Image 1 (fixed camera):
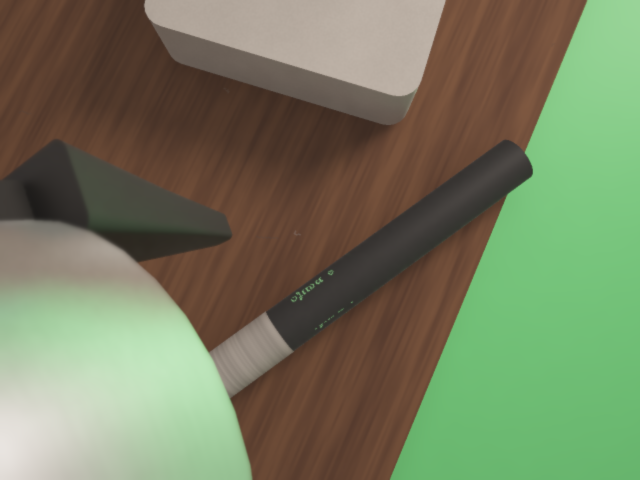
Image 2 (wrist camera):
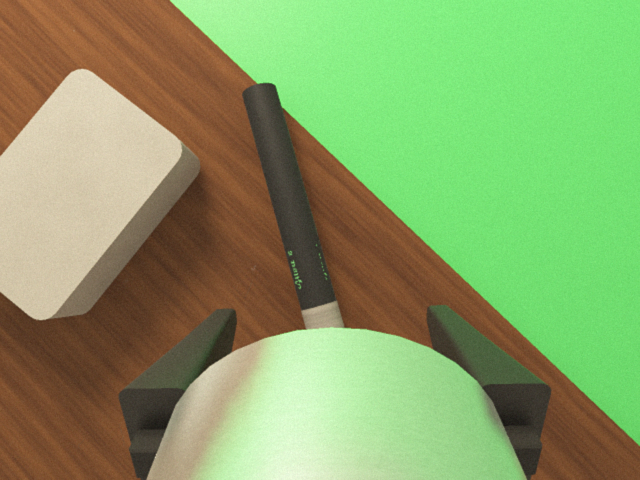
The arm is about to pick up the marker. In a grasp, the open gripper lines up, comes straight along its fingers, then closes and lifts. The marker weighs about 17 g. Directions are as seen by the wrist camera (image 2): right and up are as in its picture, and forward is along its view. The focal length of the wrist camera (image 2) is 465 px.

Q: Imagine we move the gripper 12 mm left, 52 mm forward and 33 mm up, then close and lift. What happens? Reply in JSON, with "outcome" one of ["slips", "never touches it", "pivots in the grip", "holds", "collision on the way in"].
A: {"outcome": "slips"}

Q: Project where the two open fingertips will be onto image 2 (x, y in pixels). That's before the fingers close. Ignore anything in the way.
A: [231, 220] and [371, 217]

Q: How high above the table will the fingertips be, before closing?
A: 15 mm

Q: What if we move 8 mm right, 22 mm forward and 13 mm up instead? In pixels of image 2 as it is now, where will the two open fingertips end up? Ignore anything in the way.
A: [269, 271] and [434, 268]

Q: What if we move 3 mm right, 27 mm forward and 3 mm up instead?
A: [257, 295] and [417, 292]

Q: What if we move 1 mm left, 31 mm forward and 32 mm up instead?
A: [249, 218] and [406, 215]

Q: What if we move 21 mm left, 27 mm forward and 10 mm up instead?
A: [192, 278] and [352, 275]

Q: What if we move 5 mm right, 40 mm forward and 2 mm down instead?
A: [267, 306] and [417, 303]

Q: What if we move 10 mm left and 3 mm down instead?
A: [206, 325] and [396, 322]
